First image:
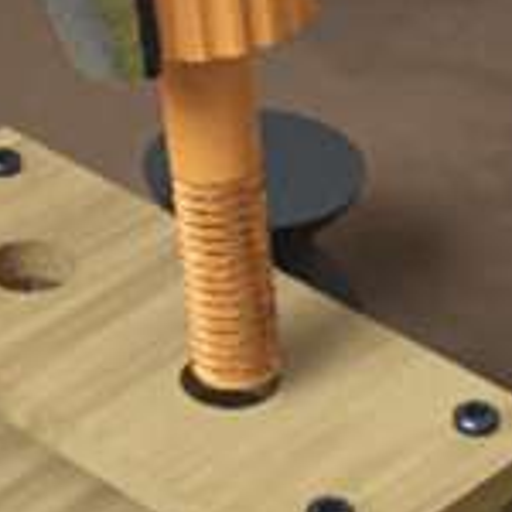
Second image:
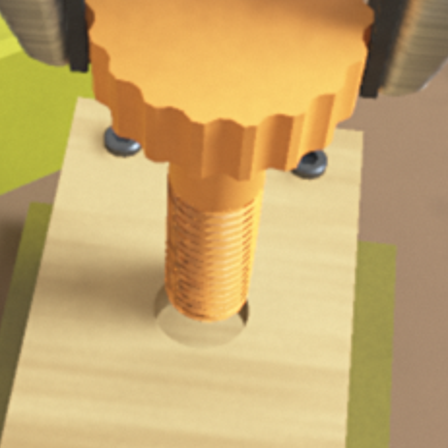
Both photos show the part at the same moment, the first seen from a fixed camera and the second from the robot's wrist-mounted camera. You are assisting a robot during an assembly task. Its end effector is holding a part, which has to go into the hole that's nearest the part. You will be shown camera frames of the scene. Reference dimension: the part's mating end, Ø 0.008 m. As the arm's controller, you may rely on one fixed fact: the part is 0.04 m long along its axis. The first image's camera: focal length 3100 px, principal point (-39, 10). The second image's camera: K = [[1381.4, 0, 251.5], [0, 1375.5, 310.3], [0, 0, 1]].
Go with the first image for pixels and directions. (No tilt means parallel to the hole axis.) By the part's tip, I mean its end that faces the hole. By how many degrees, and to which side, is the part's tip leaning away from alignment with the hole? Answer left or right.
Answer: 6.3 degrees, right
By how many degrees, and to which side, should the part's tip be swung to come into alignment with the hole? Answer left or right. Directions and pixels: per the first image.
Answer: 6.3 degrees, left
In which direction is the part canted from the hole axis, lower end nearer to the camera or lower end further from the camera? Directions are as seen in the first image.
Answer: Nearer
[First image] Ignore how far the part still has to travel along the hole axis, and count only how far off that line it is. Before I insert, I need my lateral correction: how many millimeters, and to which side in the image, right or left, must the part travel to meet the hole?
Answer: 1 mm, left
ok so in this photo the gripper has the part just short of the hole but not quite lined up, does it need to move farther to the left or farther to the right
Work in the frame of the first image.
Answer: farther to the left
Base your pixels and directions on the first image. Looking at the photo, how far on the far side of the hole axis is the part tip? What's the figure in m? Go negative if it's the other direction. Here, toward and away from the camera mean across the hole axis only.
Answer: -0.001
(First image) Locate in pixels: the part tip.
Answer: (238, 367)
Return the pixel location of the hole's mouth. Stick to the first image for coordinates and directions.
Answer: (230, 379)
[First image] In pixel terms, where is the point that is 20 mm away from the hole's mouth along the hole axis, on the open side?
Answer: (232, 186)
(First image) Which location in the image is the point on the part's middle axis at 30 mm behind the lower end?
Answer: (204, 56)
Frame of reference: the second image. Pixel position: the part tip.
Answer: (206, 286)
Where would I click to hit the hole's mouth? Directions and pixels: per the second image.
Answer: (201, 308)
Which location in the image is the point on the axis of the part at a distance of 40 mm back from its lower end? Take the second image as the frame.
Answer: (230, 11)
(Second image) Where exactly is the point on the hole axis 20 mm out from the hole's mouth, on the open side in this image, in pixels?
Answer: (213, 168)
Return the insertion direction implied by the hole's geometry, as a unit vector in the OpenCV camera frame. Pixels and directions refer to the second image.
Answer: [-0.08, 0.57, 0.82]
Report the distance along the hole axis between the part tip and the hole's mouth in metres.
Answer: 0.002 m
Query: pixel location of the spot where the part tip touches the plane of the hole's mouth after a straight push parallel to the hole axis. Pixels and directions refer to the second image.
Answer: (205, 298)
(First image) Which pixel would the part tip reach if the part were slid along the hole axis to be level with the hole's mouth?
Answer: (238, 386)
